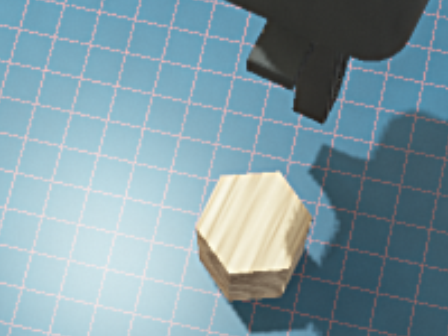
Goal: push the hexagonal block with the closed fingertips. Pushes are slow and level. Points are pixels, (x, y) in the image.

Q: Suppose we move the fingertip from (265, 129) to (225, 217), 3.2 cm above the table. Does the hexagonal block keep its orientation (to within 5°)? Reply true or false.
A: false
